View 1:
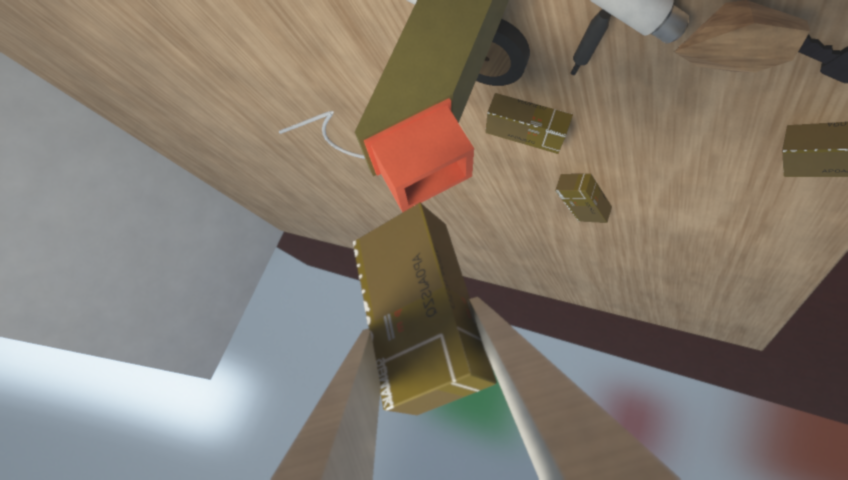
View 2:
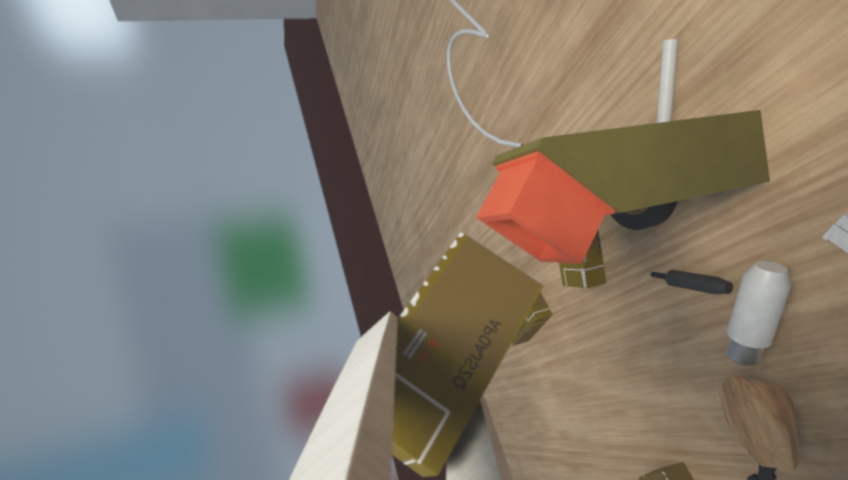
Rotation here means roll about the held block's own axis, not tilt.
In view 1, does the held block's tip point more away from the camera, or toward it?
away

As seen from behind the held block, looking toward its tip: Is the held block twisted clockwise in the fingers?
no
